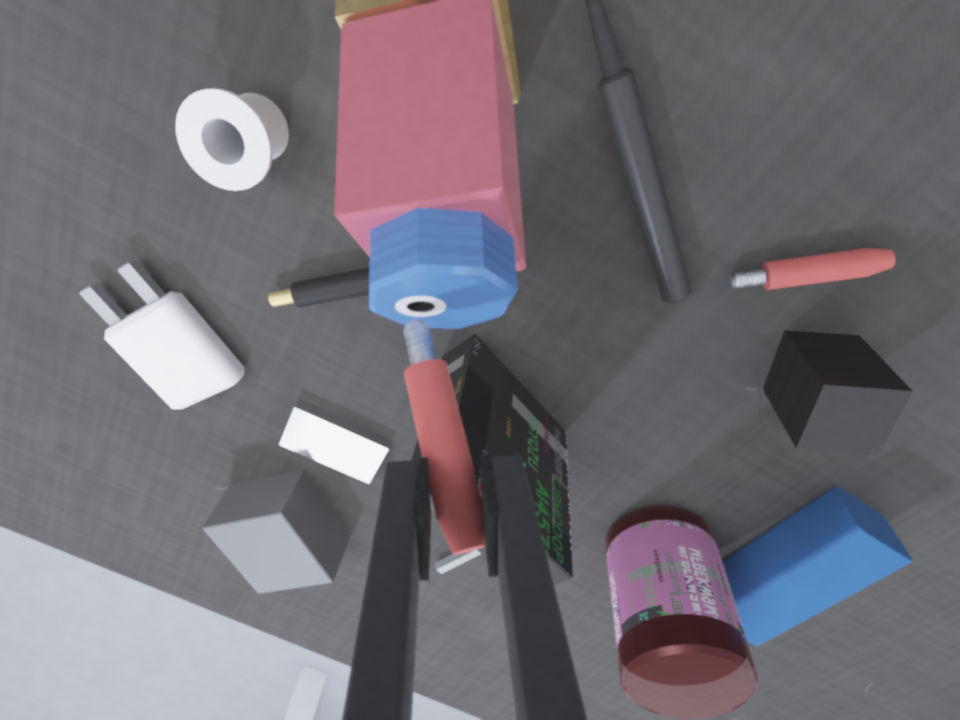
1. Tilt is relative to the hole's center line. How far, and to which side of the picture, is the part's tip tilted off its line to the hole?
11.2° to the left
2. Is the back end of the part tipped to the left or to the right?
right
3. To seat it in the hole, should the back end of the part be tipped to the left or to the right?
left
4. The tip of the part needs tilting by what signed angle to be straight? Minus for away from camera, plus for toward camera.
+6.8°
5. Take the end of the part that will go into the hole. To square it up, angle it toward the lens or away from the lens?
Toward the lens
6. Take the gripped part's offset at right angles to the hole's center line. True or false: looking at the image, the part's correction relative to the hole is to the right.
True
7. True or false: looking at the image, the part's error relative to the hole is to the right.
False
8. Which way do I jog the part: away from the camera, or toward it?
toward
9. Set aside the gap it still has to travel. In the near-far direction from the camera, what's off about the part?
It's too far from the camera.
